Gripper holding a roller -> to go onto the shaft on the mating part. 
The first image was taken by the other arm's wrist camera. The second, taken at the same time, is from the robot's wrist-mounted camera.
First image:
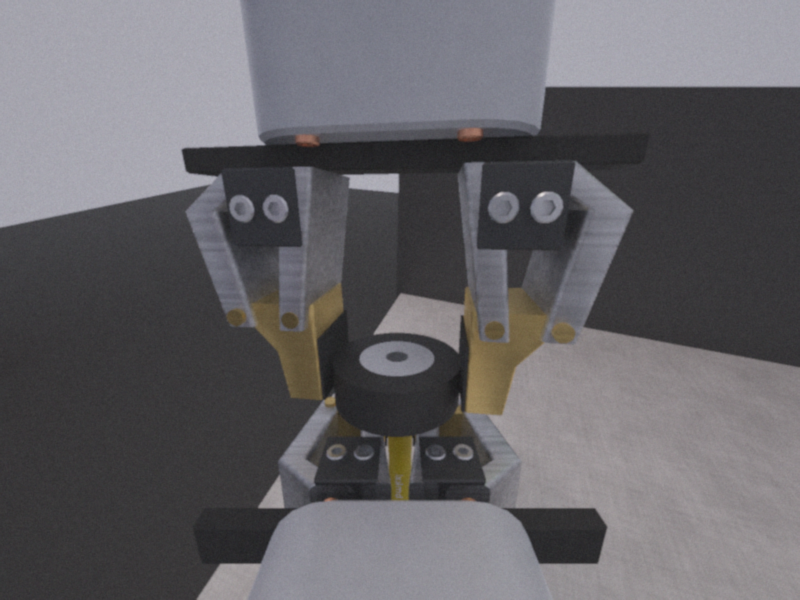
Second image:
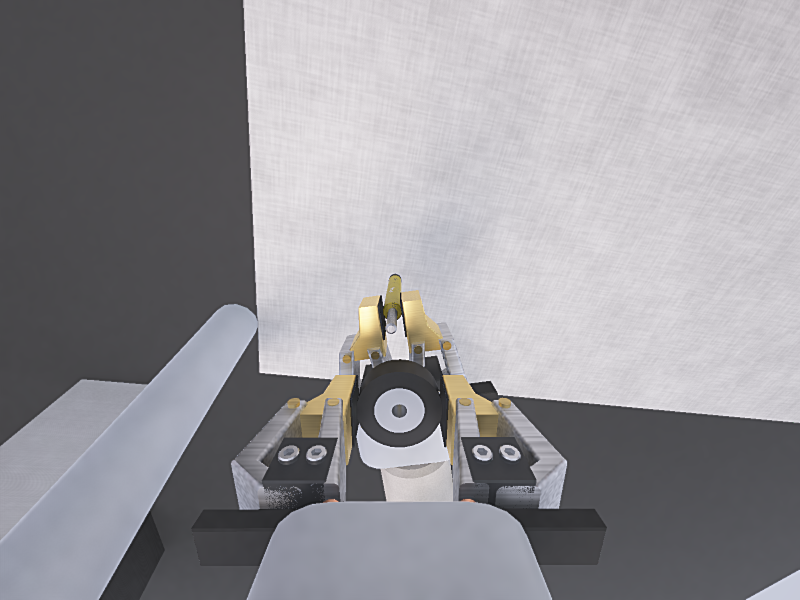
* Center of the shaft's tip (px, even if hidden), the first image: [399, 350]
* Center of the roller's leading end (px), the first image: [397, 395]
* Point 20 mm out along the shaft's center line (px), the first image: [399, 305]
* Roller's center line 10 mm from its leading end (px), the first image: [397, 366]
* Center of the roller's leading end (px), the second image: [399, 394]
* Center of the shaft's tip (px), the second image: [391, 329]
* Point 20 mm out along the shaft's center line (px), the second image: [389, 345]
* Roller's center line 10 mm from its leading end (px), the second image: [399, 406]
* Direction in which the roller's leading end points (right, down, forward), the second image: [-0.01, -0.24, 0.97]
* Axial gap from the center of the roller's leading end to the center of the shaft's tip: 0.4 mm
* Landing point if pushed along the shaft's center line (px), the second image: [399, 394]
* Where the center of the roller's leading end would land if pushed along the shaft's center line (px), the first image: [397, 396]

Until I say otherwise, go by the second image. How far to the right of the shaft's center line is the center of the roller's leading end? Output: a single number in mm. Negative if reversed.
4.8

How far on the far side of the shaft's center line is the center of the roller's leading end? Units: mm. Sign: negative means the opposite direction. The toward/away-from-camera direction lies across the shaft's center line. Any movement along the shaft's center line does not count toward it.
33.3

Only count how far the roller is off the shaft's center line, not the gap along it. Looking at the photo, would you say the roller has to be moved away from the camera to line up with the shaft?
No
